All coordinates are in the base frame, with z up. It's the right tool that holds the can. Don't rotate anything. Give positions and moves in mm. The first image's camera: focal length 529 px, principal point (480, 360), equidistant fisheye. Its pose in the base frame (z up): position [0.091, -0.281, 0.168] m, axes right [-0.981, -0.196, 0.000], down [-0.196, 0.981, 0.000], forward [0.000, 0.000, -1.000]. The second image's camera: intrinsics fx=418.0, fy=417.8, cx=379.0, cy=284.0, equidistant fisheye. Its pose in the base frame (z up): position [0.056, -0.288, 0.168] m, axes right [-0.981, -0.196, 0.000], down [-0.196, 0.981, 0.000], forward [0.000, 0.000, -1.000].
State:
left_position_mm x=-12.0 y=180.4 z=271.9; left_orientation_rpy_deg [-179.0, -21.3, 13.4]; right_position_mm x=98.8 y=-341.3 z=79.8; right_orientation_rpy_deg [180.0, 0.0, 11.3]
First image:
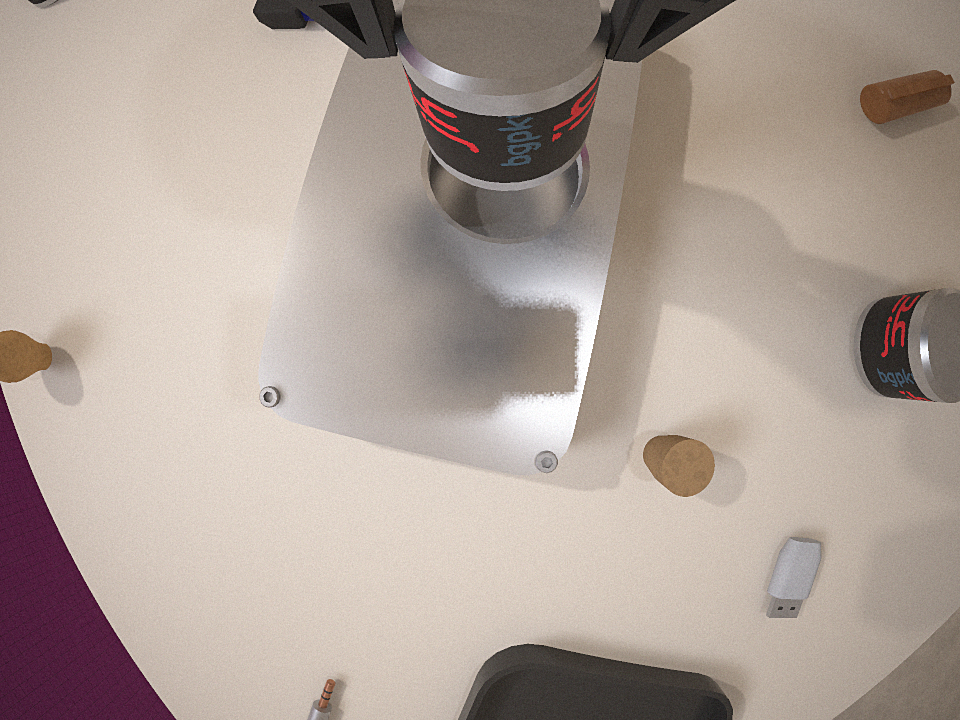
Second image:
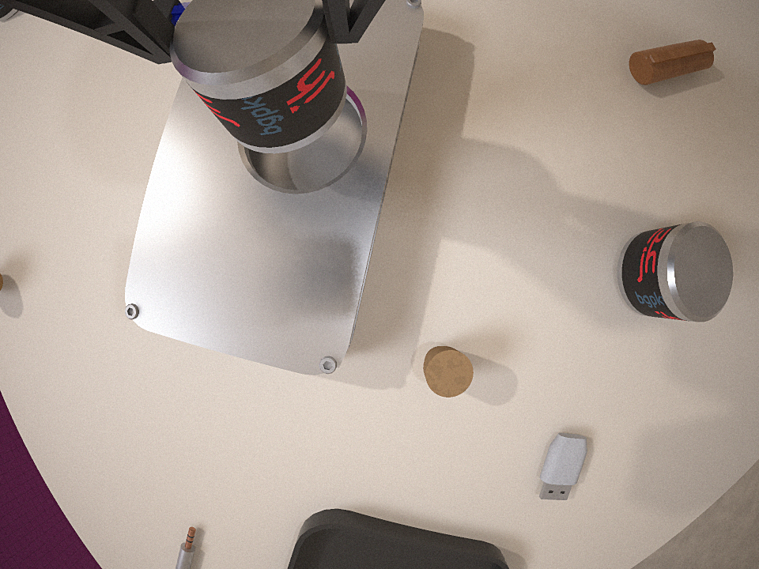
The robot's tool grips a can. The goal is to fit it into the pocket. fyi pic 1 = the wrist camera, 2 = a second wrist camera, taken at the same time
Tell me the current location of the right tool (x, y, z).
x=98.8 y=-341.3 z=79.8

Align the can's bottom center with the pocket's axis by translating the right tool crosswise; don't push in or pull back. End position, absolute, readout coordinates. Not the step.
x=97.6 y=-339.8 z=79.8
